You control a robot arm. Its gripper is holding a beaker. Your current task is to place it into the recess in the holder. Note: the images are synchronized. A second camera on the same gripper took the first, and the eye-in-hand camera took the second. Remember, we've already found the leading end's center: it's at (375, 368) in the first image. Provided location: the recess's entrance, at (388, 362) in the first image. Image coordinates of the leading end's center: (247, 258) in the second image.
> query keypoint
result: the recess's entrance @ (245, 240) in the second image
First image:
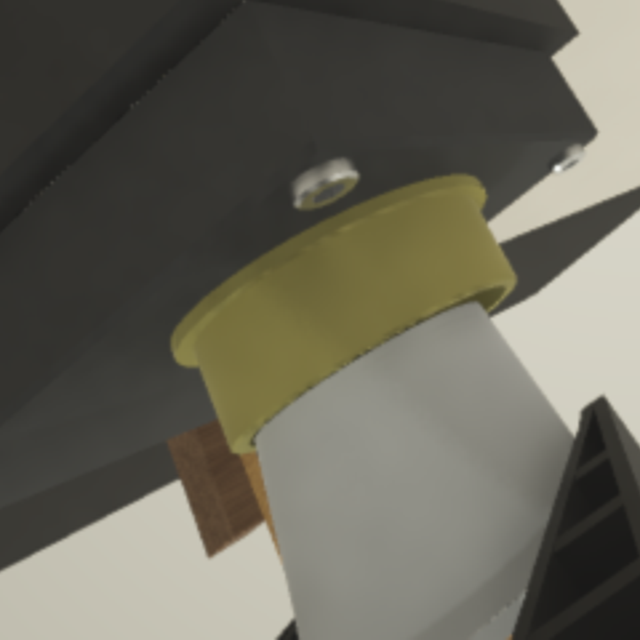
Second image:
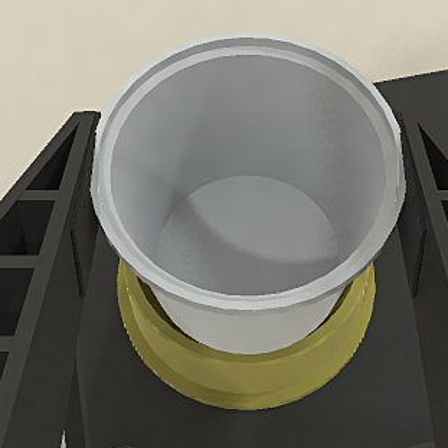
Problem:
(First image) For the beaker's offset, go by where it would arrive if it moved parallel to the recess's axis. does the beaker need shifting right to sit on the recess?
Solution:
yes

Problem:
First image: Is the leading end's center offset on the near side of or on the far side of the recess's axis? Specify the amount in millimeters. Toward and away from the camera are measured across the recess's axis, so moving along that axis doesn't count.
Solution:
2.5 mm to the near side

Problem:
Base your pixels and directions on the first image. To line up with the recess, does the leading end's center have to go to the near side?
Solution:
no
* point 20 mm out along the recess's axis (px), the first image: (456, 508)
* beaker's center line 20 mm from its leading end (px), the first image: (445, 520)
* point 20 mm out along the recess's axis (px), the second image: (245, 178)
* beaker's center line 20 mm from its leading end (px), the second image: (247, 197)
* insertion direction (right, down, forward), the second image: [0.00, 0.59, 0.81]
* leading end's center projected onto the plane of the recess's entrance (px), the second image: (247, 258)
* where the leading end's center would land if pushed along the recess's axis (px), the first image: (375, 367)
